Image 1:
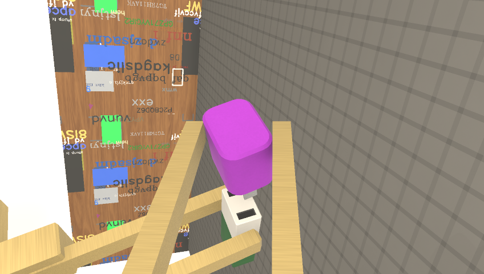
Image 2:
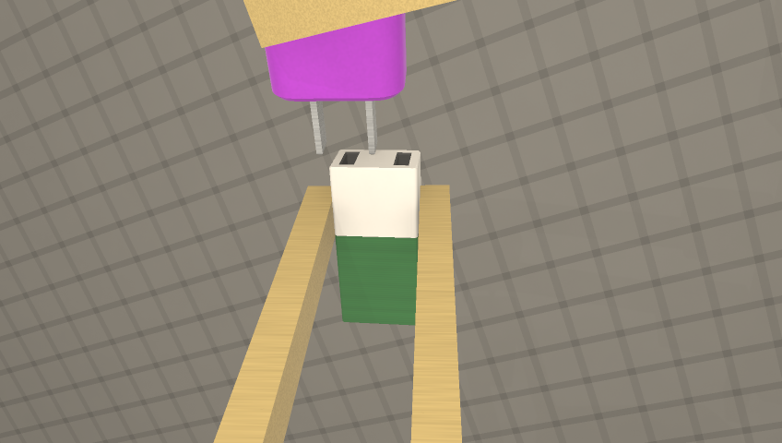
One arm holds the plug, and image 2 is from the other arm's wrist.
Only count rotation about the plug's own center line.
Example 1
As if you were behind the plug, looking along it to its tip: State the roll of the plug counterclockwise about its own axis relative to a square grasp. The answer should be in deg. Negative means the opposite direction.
27
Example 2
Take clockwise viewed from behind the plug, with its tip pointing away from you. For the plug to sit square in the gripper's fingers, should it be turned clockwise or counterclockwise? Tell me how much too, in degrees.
27 degrees clockwise
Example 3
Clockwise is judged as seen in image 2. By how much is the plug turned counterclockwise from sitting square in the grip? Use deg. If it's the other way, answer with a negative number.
27
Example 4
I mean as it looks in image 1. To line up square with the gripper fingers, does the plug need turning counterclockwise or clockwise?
Clockwise
